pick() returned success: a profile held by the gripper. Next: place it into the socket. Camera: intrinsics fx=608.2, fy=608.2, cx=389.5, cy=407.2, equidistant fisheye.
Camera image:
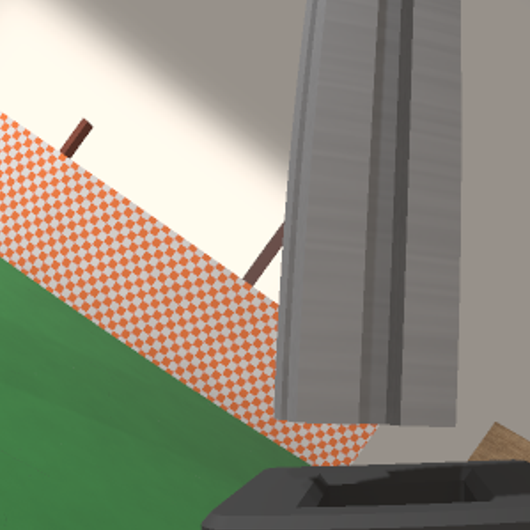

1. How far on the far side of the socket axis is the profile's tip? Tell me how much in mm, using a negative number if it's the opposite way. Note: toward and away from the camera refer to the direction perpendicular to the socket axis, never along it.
2
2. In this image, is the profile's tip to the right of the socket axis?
No
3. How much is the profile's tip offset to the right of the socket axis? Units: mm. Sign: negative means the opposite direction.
-5
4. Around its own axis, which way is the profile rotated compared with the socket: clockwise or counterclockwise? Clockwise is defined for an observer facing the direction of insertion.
Counterclockwise
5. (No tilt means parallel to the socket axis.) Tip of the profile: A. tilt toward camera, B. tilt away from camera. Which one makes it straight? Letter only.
B
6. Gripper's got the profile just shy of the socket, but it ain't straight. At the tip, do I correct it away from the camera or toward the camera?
Away
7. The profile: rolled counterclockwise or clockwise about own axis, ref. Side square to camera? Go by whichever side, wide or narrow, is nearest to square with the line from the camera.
Counterclockwise
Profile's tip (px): (357, 422)
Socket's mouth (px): (396, 485)
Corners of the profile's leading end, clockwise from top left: (273, 418), (401, 423), (455, 427), (296, 422)
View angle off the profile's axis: 89 degrees
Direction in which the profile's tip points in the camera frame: [-0.04, 1.00, -0.01]
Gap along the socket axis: 8 mm
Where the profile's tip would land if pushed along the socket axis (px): (359, 484)
